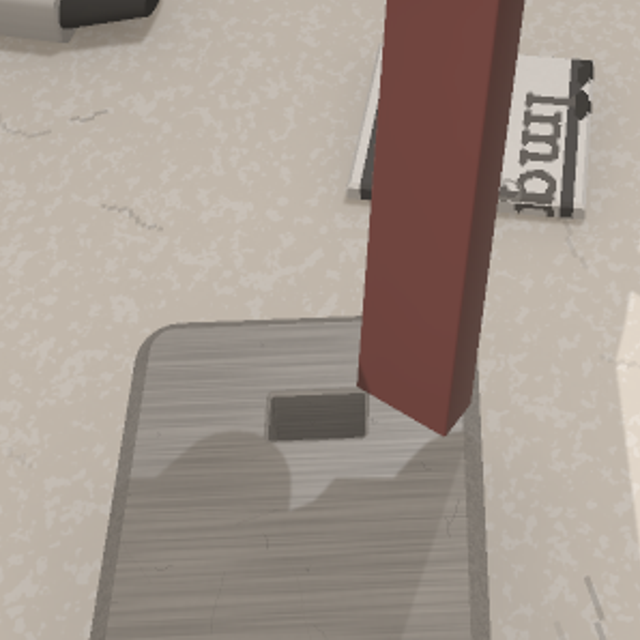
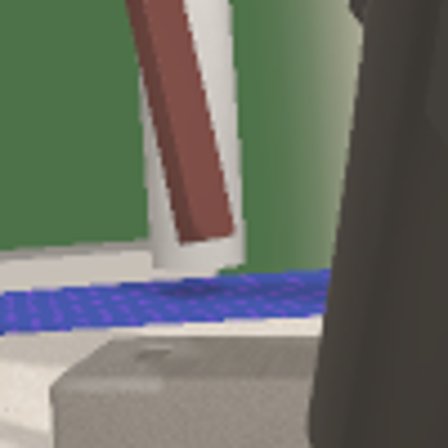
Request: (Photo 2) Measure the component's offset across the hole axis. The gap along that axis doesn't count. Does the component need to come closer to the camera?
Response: Yes.

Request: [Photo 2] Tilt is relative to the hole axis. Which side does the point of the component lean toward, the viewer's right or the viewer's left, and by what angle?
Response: The viewer's right, 8°

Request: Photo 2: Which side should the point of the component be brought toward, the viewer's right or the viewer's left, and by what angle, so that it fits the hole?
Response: The viewer's left, 8°

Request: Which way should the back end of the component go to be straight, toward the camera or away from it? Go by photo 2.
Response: Toward the camera, by 8°.

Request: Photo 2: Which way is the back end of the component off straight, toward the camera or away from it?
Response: Away from the camera, by 8°.

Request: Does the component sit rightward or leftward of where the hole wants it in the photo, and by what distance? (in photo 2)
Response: Rightward, 11 mm

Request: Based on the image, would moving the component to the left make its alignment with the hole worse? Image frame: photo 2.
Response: No

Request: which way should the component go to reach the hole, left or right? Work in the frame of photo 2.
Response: left
